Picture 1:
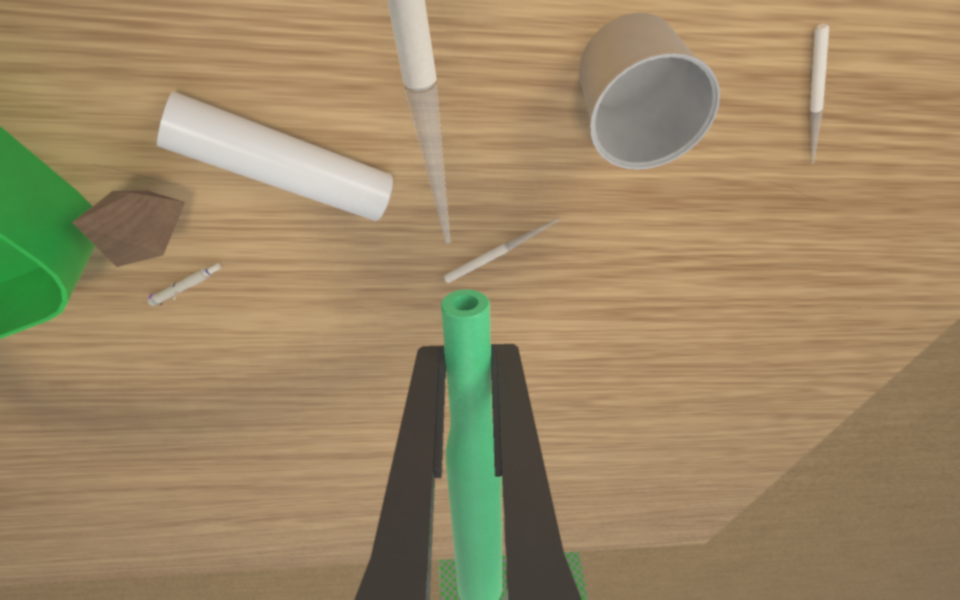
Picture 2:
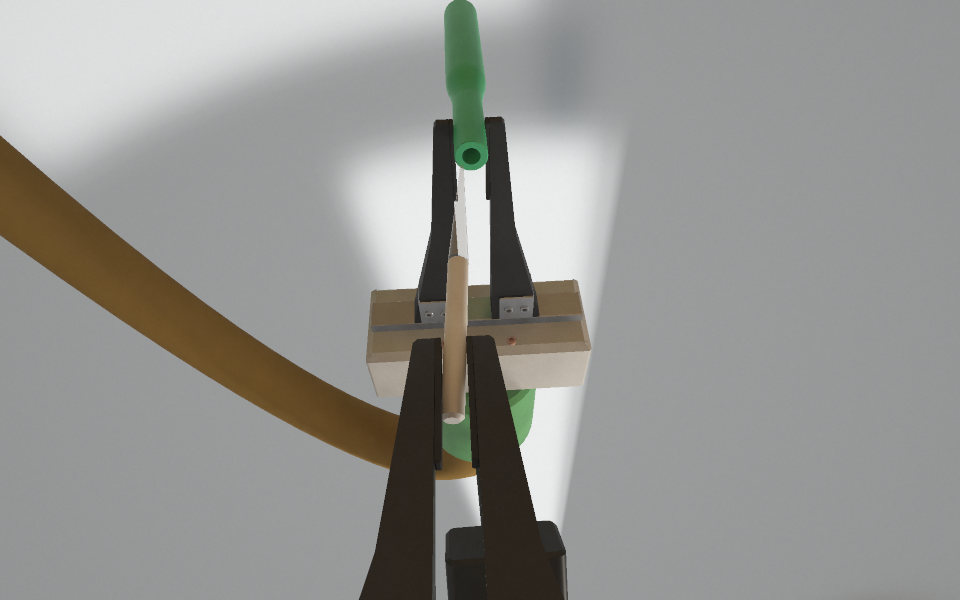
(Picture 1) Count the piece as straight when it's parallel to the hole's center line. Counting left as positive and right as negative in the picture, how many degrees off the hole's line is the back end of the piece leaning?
4°
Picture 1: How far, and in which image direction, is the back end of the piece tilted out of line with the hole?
4° to the left
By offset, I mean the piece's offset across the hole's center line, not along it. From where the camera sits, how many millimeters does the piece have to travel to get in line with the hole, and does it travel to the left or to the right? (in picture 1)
3 mm, to the right
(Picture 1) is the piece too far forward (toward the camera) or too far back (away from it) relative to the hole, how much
too far back, 5 mm
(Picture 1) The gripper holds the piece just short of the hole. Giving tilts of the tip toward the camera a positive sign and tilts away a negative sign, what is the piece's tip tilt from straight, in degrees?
-11°
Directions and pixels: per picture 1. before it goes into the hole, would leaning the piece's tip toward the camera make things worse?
no
